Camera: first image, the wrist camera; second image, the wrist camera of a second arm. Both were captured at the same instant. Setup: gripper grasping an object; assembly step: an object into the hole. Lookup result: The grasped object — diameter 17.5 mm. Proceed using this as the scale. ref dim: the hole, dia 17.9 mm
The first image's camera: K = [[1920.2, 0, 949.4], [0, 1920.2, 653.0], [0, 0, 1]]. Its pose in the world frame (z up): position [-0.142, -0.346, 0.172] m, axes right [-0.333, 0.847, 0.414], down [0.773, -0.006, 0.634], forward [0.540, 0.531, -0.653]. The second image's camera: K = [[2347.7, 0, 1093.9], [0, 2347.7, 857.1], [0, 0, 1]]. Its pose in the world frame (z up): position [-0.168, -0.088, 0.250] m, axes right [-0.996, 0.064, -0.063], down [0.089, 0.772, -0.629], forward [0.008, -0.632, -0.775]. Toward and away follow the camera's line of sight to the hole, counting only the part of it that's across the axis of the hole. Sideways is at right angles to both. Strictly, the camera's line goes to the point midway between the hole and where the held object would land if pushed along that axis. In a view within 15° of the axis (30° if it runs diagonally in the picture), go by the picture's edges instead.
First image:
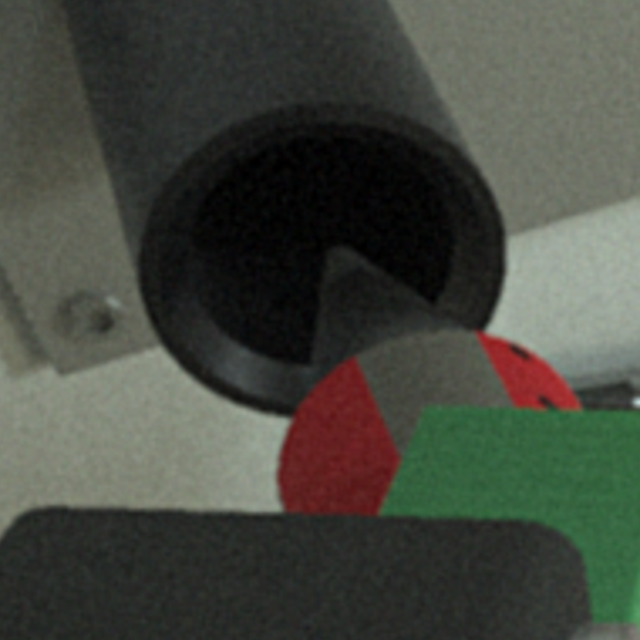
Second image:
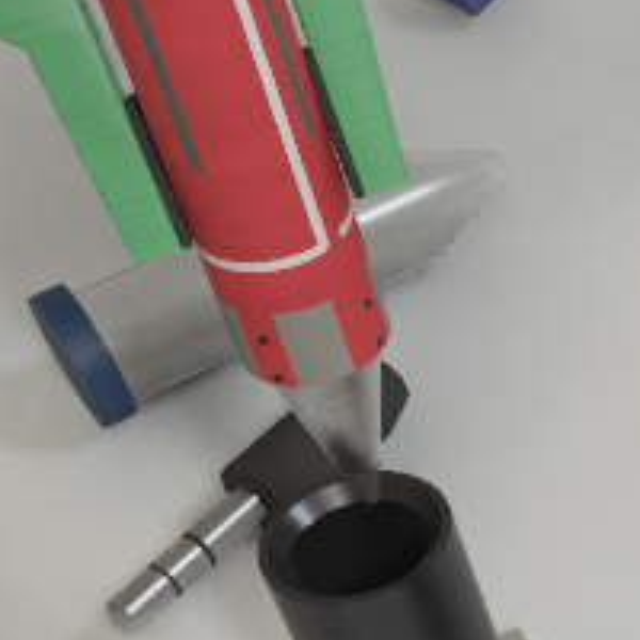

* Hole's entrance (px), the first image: [330, 270]
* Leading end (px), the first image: [340, 259]
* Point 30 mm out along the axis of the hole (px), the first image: [435, 529]
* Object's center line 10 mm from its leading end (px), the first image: [375, 334]
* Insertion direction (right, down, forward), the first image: [-0.41, -0.63, 0.65]
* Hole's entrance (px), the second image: [354, 535]
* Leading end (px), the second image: [372, 498]
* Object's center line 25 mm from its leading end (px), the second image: [314, 338]
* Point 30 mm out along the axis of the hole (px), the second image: [275, 345]
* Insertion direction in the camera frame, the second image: [0.06, 0.63, 0.77]
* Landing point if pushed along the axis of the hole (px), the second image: [384, 528]
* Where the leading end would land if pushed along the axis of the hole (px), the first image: [324, 222]
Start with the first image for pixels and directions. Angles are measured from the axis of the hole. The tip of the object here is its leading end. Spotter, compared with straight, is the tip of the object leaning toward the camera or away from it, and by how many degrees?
Away from the camera, 2°
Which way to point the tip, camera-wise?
Toward the camera.
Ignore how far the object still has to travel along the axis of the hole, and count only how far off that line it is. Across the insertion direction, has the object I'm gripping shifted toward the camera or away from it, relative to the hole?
It has shifted toward the camera.
